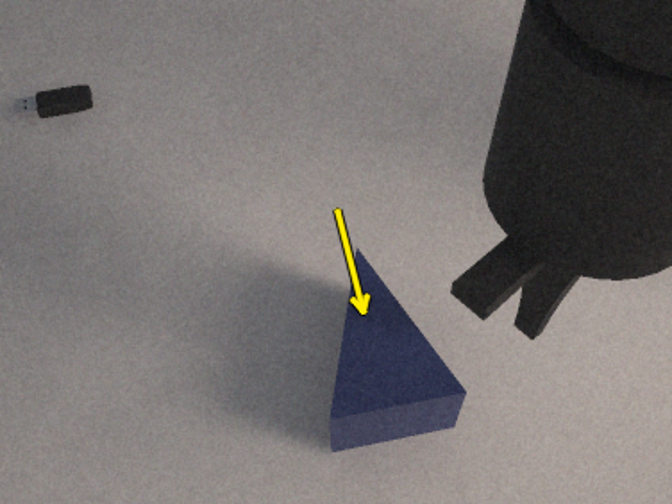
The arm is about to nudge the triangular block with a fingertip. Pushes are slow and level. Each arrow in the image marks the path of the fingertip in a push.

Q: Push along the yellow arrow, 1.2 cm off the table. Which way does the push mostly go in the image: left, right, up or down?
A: down

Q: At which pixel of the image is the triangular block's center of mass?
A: [381, 367]

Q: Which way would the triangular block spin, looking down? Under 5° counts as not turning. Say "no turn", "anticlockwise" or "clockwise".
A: no turn
